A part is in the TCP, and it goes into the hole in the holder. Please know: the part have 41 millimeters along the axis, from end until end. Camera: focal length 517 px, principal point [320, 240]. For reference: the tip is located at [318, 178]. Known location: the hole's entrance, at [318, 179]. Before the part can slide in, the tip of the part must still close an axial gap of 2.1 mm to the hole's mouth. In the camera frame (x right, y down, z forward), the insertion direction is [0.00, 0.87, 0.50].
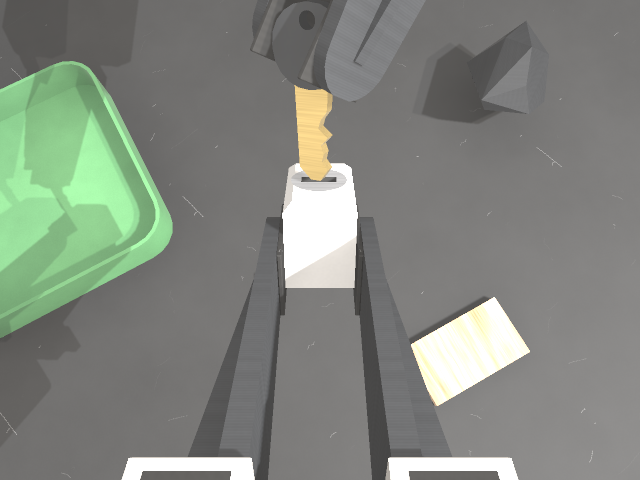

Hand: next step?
Tilt the part's rear end 2 deg right, pivoting on its tip. Roll it 26 deg counterclockwise, as seen from its rear end. Move the part 4 mm to the far side. Then slide it straight in.

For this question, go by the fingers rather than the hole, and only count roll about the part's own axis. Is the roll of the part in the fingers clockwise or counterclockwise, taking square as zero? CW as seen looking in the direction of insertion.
Counterclockwise

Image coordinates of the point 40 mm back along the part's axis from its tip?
[310, 6]

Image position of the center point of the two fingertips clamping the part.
[303, 76]

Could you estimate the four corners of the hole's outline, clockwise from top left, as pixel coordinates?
[301, 177], [336, 177], [336, 181], [301, 181]

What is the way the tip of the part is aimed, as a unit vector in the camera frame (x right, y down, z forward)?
[0.04, 0.87, 0.49]

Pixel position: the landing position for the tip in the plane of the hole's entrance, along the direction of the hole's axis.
[318, 185]
